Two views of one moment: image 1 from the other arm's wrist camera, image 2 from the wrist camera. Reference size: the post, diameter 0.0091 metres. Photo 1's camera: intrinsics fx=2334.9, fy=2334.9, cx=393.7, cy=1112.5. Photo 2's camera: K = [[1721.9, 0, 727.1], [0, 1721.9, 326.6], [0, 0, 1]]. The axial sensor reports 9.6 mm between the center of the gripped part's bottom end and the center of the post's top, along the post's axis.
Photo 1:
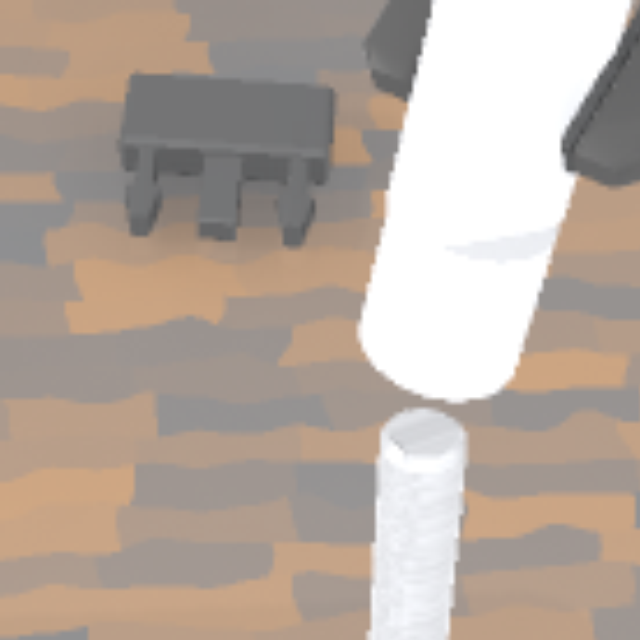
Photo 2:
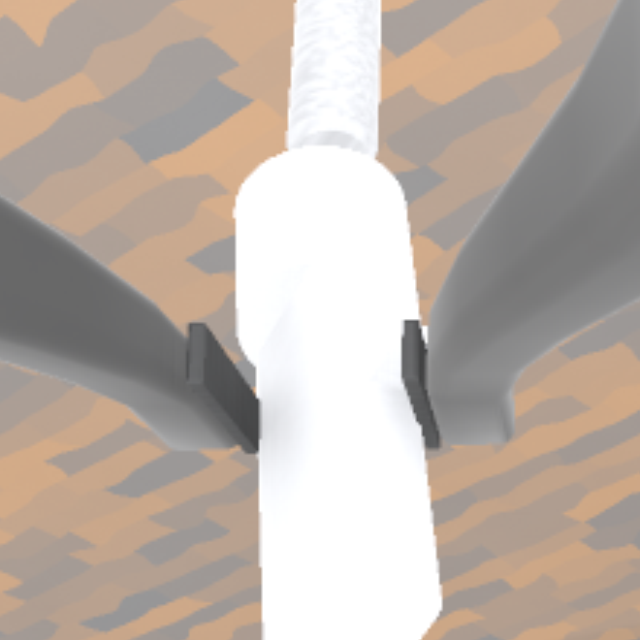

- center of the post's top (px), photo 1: [424, 433]
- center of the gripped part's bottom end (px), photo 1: [437, 347]
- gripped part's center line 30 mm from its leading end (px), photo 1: [512, 79]
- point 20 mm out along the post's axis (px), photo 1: [435, 280]
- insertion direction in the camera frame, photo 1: [-0.04, 0.48, 0.88]
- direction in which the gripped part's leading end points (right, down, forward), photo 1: [-0.21, 0.54, 0.82]
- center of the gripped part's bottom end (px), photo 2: [321, 210]
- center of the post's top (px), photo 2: [332, 153]
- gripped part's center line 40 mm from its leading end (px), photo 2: [343, 526]
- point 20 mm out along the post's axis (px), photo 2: [324, 309]
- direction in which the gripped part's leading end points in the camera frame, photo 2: [-0.21, -0.69, 0.70]
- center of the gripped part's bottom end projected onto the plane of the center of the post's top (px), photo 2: [324, 138]
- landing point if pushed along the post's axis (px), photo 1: [431, 417]

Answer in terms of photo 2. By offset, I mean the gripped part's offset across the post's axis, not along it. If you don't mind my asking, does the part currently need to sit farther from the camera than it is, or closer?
farther

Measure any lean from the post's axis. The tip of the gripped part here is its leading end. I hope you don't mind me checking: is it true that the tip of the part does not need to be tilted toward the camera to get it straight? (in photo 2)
No

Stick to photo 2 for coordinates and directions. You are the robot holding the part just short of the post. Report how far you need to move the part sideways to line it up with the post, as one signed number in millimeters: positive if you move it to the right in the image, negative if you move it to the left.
+0.8 mm

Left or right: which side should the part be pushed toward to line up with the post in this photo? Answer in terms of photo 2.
right

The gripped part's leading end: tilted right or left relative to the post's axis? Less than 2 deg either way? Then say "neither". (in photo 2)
left

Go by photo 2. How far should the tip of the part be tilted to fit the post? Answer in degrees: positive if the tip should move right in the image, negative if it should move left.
+4°

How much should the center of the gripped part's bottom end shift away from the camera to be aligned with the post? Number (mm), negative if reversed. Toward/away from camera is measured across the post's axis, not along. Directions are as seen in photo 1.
-2.2
